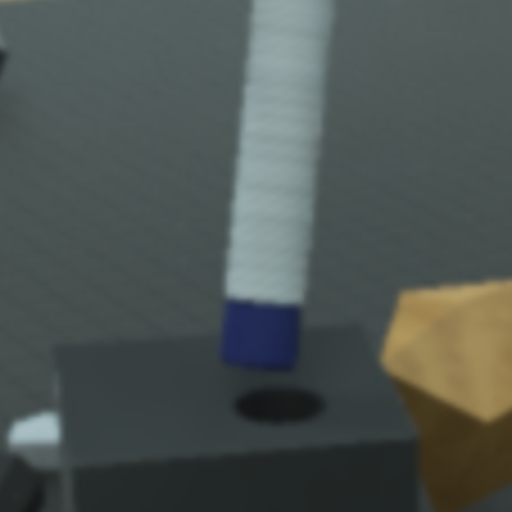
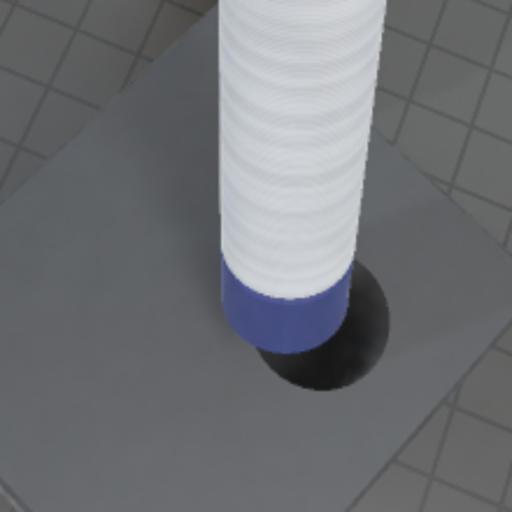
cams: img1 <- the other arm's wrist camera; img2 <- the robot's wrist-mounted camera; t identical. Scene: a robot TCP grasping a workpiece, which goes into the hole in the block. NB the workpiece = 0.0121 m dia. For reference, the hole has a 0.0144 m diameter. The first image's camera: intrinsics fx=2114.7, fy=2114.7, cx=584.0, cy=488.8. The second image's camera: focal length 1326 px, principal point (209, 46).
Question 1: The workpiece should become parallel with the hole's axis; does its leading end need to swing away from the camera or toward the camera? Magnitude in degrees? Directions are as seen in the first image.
away, 20°

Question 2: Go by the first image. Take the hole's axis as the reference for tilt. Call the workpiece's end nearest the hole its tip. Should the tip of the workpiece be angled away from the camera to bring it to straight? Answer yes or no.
yes

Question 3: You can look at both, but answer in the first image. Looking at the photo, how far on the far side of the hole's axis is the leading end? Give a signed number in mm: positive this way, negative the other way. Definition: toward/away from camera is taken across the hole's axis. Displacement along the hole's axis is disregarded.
3.1

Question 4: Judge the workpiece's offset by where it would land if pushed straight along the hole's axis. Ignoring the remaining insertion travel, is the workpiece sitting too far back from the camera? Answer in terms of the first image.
Yes.

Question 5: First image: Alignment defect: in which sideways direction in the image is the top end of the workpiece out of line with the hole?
Right
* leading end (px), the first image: (257, 367)
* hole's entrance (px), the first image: (279, 405)
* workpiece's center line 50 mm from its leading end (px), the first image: (289, 46)
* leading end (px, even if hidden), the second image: (284, 302)
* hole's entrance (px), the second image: (319, 317)
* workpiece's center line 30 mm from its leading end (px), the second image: (295, 104)
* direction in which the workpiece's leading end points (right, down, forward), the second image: [0.01, 0.67, 0.74]
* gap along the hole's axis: 5.2 mm
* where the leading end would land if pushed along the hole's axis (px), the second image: (275, 312)
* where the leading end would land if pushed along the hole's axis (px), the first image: (258, 397)

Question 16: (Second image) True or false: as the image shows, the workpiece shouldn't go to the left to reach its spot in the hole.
True

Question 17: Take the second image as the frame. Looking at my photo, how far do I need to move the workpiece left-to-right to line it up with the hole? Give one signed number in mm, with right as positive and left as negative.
+4.4 mm
